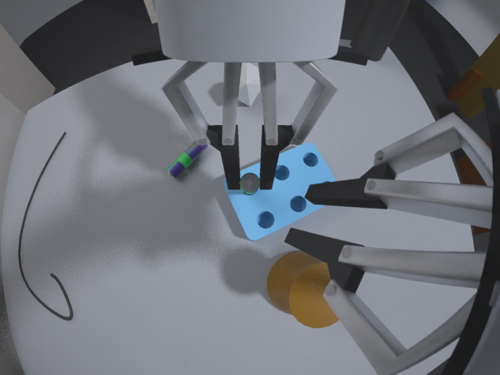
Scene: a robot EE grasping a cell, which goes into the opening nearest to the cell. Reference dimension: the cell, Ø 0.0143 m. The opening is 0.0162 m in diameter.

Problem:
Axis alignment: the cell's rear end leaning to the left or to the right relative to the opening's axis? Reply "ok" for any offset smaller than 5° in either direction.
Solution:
ok
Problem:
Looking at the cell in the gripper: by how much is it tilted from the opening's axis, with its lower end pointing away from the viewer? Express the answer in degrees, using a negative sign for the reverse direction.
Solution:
+14
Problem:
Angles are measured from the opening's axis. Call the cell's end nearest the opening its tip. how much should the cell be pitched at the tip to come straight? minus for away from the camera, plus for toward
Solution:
+14°
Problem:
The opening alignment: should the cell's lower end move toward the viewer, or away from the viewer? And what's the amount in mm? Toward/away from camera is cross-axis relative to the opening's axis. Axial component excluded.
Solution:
Away, 0.7 mm
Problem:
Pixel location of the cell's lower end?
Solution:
[249, 186]
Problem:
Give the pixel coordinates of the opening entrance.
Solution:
[249, 187]
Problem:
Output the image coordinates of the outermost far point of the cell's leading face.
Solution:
[249, 179]
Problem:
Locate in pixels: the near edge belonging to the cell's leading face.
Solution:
[249, 194]
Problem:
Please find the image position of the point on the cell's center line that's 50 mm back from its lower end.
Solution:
[250, 182]
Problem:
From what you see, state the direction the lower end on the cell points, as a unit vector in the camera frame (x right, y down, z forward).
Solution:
[0.00, 0.06, 1.00]
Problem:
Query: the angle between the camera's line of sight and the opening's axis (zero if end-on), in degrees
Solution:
17°
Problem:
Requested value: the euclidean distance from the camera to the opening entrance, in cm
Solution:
20.2 cm
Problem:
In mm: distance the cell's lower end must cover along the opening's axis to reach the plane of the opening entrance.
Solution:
Can't tell exactly from this far: probably 0 to 17 mm. A closer look would settle it.
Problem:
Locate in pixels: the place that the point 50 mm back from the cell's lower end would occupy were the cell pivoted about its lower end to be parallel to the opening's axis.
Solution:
[249, 165]
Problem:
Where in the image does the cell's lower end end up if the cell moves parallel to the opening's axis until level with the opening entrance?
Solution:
[249, 187]
